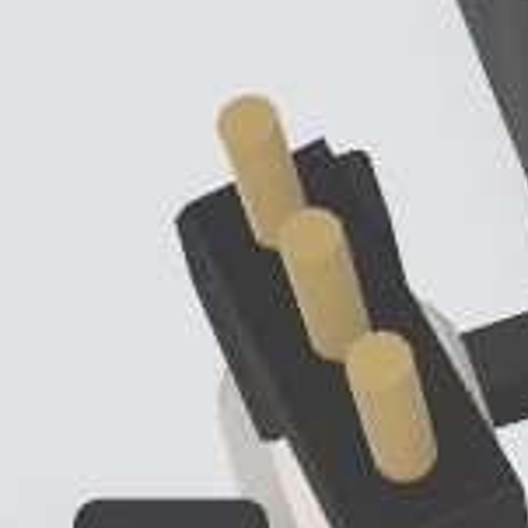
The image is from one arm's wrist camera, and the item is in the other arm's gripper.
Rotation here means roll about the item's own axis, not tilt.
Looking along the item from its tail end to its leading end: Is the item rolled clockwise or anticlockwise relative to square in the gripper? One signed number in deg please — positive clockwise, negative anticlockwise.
+9
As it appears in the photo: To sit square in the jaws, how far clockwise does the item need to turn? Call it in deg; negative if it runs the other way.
+9
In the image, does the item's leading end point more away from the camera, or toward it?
Toward
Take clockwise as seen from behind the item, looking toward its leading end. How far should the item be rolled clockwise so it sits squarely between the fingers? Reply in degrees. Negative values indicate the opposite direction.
-9
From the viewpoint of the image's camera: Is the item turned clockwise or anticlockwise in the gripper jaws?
Anticlockwise
